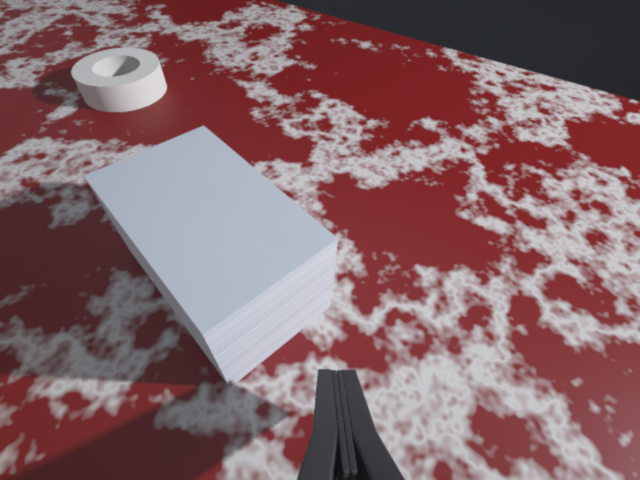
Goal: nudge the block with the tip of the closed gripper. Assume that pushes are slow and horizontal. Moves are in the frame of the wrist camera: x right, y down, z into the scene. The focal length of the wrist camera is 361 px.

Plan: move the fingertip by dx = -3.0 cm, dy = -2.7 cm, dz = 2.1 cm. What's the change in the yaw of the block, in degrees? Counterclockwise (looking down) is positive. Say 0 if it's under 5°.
0

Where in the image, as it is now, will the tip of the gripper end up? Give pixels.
(259, 300)
